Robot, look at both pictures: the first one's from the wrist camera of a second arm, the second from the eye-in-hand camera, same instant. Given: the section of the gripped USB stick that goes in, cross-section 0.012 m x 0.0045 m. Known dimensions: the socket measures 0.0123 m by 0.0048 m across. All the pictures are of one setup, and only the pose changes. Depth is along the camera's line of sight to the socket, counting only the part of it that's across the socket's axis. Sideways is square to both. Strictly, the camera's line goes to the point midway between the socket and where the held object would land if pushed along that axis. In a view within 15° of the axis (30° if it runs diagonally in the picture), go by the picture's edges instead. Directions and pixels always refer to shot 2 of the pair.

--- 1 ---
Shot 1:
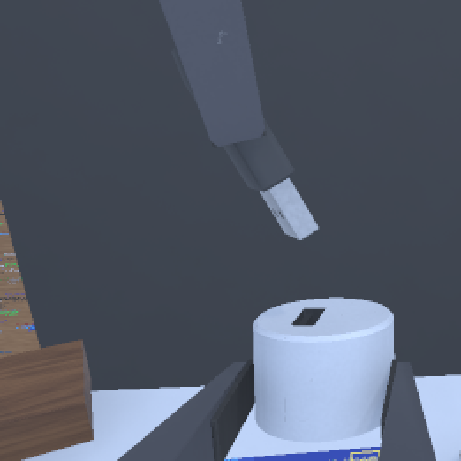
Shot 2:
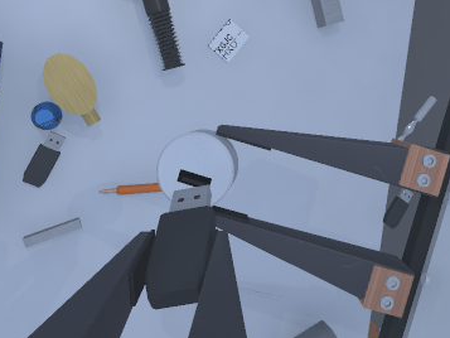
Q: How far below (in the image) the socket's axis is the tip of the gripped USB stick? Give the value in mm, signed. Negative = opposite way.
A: +1.3

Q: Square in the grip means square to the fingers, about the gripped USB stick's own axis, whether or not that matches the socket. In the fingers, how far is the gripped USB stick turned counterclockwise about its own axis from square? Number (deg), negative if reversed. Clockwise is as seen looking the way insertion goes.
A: +10

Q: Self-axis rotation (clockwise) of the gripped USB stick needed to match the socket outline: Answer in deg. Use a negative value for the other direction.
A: +28

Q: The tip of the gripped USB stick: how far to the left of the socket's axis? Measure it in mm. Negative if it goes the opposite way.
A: -2.8

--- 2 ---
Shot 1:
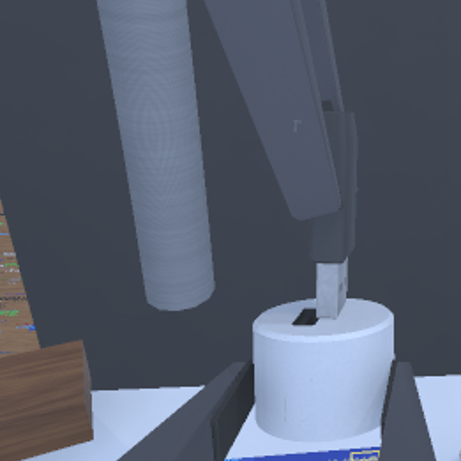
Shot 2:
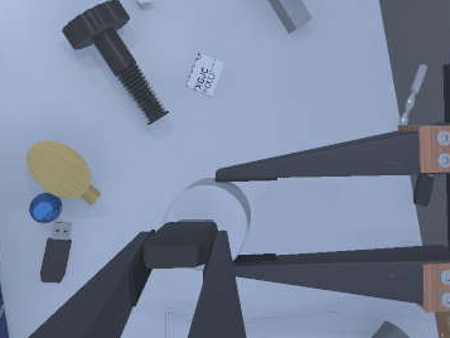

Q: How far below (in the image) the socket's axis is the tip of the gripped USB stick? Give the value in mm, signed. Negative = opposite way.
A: -4.0

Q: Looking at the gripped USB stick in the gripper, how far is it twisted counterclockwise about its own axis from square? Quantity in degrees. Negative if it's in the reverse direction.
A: 0

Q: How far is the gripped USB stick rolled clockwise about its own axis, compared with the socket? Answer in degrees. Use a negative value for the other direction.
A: 0

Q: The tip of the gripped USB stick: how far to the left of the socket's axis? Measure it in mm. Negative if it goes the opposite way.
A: +3.8

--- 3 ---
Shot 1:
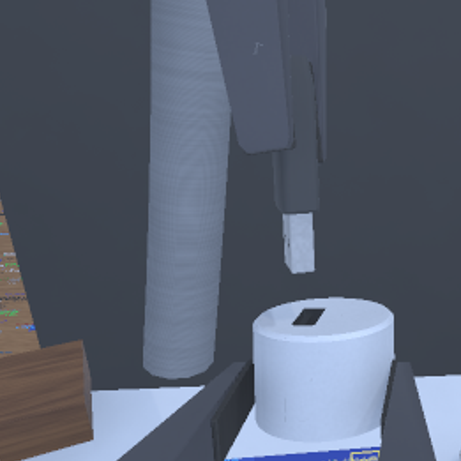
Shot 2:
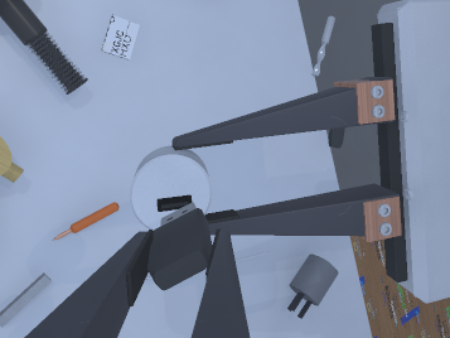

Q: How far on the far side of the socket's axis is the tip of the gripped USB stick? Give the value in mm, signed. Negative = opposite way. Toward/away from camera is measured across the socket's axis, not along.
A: +1.3

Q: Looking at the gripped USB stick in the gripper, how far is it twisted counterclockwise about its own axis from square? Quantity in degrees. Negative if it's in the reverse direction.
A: +24

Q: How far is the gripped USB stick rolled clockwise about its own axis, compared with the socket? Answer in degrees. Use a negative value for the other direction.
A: -21

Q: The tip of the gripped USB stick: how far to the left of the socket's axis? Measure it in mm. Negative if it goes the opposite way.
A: -1.8

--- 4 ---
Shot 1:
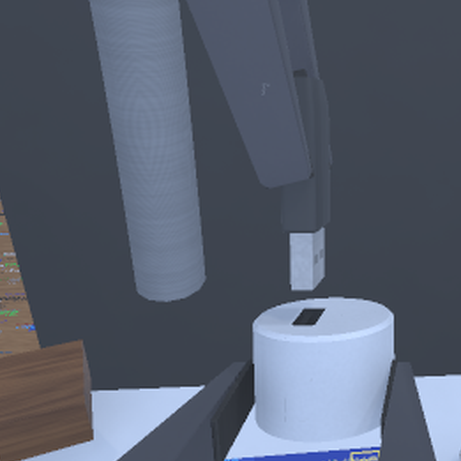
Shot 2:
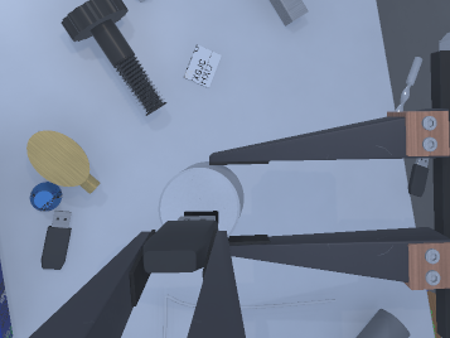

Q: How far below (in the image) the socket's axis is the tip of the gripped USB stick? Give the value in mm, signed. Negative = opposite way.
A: 0.0

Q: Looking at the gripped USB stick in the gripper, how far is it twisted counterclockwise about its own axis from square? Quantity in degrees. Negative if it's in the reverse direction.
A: 0

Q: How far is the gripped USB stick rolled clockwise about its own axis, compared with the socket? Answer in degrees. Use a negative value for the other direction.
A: 0

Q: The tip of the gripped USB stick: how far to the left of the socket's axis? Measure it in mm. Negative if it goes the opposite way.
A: 0.0

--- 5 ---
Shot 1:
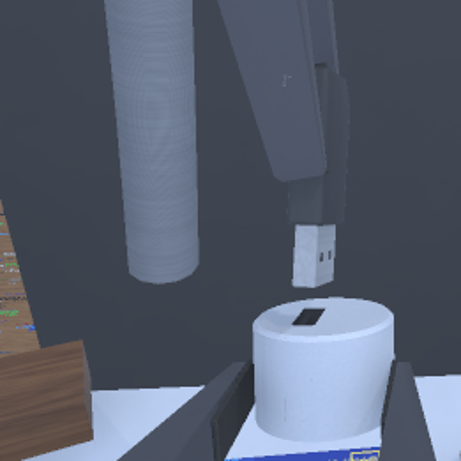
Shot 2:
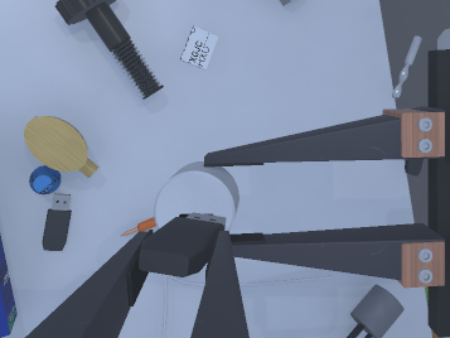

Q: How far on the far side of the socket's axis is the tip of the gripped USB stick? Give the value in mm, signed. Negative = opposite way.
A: -4.6

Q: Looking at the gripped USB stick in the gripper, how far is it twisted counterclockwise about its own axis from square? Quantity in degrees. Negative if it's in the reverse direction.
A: -7

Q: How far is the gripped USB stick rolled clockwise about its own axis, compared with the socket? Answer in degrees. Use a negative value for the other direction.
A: +7

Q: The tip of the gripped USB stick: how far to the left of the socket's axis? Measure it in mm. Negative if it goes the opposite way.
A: -3.8

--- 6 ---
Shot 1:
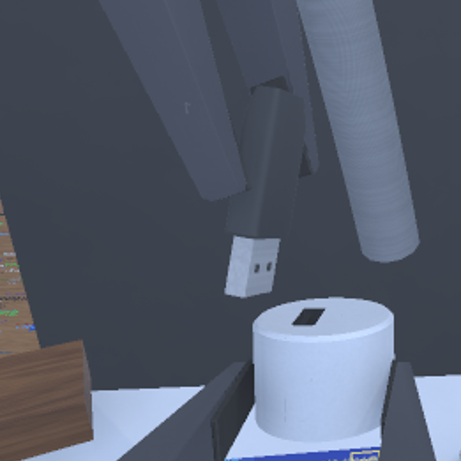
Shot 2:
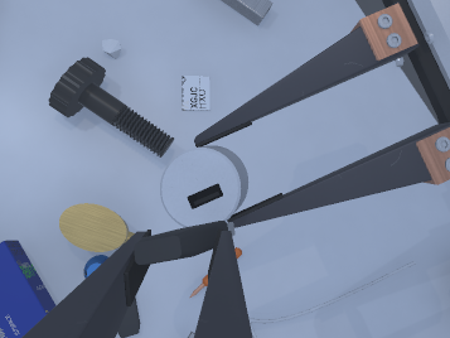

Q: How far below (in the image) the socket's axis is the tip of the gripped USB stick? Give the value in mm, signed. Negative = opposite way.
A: +10.9

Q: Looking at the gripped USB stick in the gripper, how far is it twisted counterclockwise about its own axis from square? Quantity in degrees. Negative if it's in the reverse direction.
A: +11

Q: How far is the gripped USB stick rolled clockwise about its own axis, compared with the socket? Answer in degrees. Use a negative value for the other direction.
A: +12

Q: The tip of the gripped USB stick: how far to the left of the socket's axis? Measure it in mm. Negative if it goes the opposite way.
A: -5.7
